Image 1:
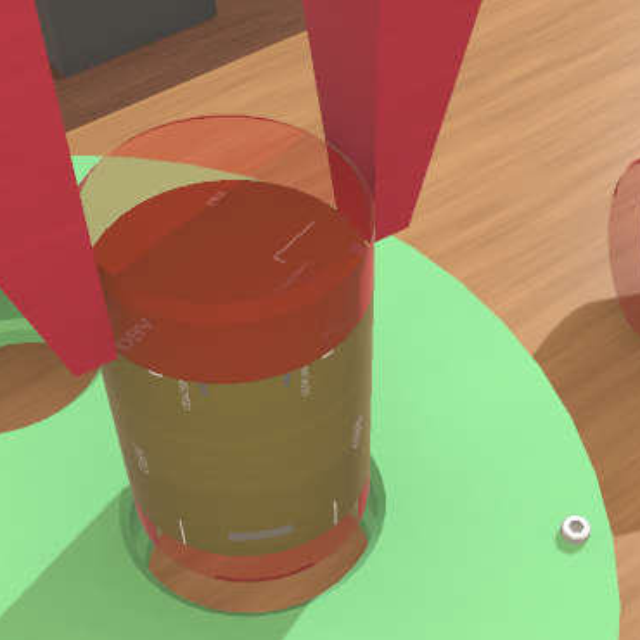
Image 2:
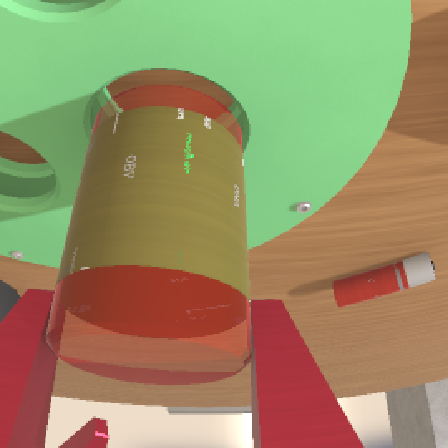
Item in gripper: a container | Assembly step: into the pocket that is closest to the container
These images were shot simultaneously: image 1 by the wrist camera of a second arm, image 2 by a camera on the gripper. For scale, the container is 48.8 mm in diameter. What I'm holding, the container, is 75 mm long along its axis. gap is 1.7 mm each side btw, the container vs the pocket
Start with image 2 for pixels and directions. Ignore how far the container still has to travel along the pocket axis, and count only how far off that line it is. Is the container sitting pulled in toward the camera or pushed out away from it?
Pulled in toward the camera, 1.3 mm.
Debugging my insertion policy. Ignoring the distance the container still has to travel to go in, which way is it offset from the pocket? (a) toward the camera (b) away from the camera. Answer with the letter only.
a
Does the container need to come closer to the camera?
No.
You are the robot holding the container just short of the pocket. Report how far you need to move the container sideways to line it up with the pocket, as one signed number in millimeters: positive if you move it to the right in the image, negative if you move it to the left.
-0.7 mm
